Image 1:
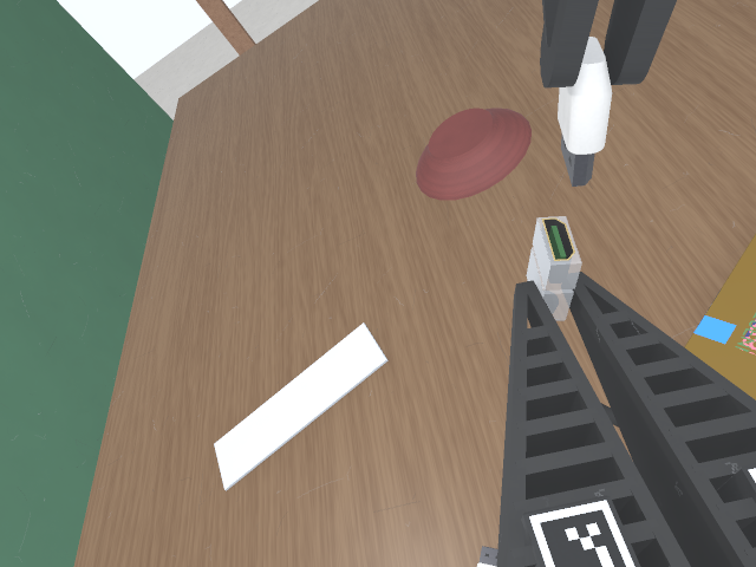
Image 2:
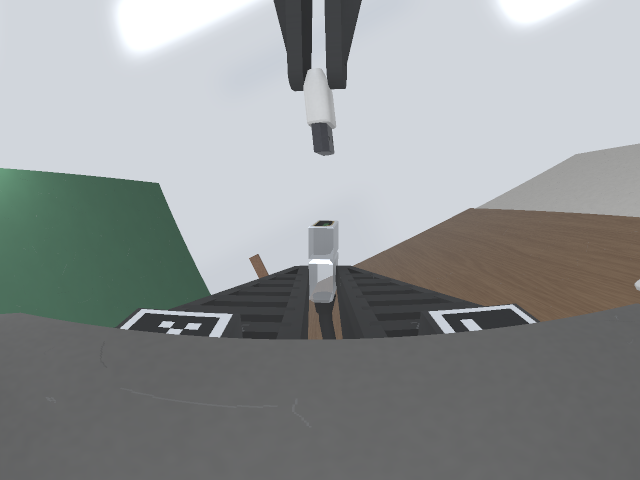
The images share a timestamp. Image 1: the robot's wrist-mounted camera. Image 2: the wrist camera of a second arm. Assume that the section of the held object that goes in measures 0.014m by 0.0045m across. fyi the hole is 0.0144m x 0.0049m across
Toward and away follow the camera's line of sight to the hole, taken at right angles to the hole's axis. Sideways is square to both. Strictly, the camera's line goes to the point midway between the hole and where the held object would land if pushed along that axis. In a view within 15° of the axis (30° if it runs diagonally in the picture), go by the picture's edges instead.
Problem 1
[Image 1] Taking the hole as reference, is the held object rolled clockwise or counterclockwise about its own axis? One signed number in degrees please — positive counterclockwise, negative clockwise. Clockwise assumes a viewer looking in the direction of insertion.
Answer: -2.6

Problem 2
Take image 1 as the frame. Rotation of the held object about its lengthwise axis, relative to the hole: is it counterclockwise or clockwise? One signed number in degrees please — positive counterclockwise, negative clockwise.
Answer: -2.6

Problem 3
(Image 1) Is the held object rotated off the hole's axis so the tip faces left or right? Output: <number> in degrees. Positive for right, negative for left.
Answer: 5.7
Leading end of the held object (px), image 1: (576, 166)
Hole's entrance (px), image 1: (559, 238)
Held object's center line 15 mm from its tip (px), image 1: (582, 107)
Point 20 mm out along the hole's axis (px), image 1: (573, 175)
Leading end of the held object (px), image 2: (325, 153)
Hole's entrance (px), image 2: (324, 223)
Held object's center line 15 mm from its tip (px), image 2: (320, 108)
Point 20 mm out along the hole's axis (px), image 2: (324, 161)
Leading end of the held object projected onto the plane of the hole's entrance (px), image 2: (325, 223)
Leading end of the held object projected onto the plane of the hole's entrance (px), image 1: (559, 238)
